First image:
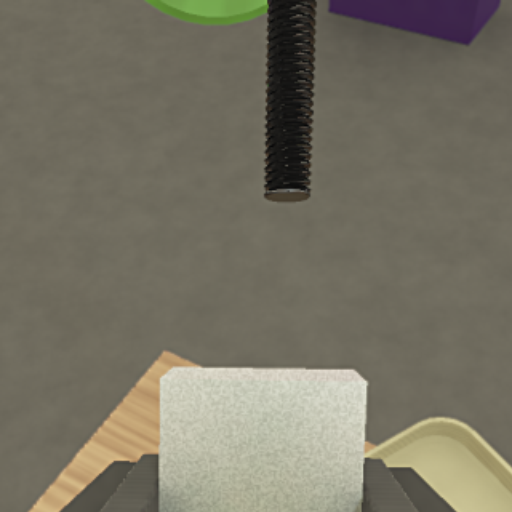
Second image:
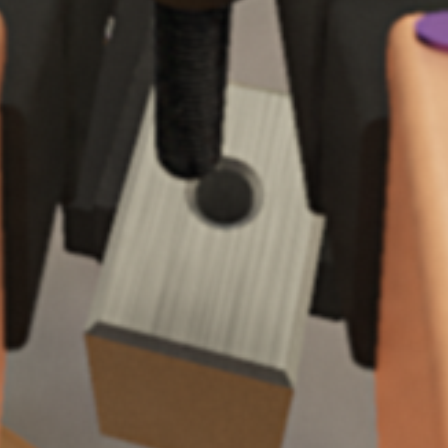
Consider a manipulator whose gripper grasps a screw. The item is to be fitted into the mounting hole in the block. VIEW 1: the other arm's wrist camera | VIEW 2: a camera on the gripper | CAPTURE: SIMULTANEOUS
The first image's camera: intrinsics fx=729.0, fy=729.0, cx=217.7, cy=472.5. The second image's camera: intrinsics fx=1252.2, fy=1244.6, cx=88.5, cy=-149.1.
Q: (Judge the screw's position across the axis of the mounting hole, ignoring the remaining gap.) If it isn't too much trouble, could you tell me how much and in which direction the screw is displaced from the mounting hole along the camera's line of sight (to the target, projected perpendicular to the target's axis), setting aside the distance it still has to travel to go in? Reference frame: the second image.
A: 8.6 mm toward the camera
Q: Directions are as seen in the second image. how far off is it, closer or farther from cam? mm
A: closer, 8.6 mm
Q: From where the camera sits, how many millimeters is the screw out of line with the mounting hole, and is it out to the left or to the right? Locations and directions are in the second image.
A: 4.7 mm, to the left
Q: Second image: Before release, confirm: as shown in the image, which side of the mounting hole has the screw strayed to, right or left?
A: Left
